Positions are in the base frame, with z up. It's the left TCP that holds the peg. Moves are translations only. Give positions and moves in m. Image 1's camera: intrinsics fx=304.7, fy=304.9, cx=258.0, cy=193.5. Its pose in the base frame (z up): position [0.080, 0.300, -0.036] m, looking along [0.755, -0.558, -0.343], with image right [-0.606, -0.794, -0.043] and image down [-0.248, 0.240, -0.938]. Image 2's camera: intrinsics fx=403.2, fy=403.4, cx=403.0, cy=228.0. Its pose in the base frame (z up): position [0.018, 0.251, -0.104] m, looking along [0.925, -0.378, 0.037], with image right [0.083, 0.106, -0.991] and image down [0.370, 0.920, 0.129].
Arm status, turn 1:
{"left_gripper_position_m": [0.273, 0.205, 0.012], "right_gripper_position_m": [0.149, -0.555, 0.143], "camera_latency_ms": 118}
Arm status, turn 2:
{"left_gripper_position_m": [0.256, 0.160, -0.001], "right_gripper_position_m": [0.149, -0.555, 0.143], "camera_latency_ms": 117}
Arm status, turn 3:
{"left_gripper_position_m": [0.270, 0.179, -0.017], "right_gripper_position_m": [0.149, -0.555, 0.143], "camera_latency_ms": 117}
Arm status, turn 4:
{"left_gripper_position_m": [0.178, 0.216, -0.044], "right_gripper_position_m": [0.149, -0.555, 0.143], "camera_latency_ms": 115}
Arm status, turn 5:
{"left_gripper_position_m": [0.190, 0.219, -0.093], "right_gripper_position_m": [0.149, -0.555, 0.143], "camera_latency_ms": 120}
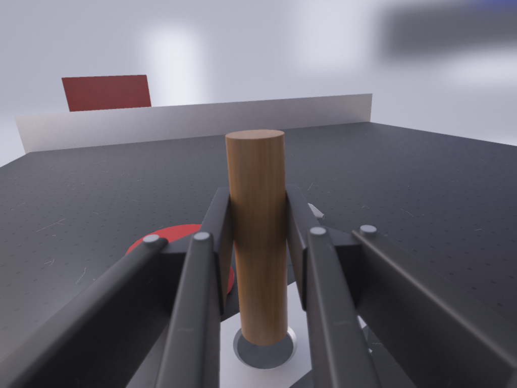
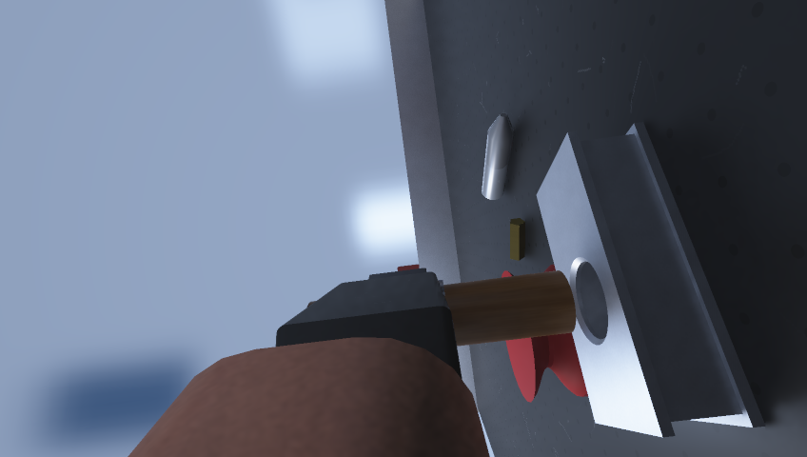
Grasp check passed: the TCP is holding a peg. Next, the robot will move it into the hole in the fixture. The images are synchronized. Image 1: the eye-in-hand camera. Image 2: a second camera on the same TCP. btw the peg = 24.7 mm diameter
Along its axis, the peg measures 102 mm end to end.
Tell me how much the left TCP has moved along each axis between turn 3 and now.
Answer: [-0.080, 0.040, -0.076]
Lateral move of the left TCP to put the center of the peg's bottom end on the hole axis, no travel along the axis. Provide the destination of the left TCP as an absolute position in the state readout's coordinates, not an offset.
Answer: [0.189, 0.220, -0.093]
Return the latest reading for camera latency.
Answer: 120 ms
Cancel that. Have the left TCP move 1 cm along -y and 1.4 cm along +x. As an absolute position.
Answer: [0.204, 0.209, -0.093]
